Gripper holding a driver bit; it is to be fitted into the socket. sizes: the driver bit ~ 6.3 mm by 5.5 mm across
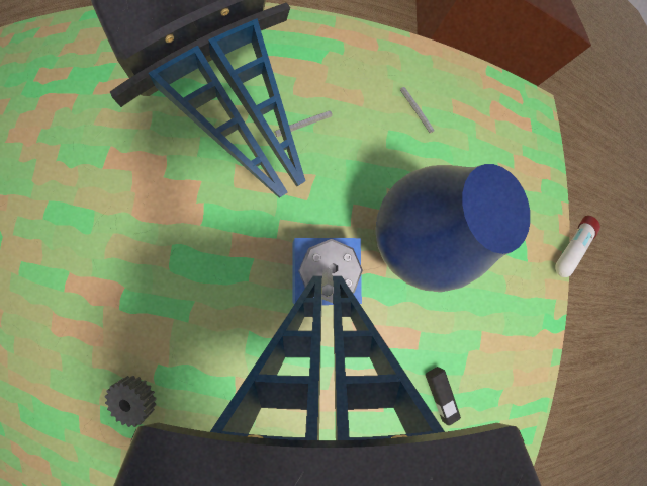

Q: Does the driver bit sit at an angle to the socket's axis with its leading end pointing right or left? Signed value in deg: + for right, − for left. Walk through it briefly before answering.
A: Leading end at (327, 272)
50 mm back along its center line: (327, 289)
If it were straight, that would be at (344, 269)
The difference has a component of 16.4 px left
At about 2.11 px/mm, that's 16.4 / 2.11 = 7.8 mm
Its tail end leans asin(7.8 / 50) = 9° that way, so its leading end points right
So: 9
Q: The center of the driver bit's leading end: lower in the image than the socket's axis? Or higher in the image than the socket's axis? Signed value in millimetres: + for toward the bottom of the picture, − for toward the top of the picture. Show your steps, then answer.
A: Leading end at (327, 272), socket at (333, 268)
Gap along the axis ≈ 3.7 mm
Pushed straight in, it lands at (326, 272)
Its miss has a component of 4.2 px toward the bottom of the picture
Scale that way ≈ 1.57 px/mm
Offset = 4.2 / 1.57 = 2.7 mm
So: 2.7
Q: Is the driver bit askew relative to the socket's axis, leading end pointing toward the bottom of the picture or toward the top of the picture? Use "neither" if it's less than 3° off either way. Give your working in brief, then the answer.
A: Leading end at (327, 272)
50 mm back along its center line: (327, 289)
If it were straight, that would be at (344, 269)
The difference has a component of 20.0 px toward the bottom of the picture
At about 2.14 px/mm, that's 20.0 / 2.14 = 9.3 mm
Its tail end leans asin(9.3 / 50) = 11° that way, so its leading end points toward the top of the picture
So: up
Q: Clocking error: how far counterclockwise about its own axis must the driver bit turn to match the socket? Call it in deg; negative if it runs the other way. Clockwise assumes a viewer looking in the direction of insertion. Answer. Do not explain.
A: 0
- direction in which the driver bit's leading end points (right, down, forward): [0.00, -0.06, 1.00]
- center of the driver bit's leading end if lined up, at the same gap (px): (334, 268)
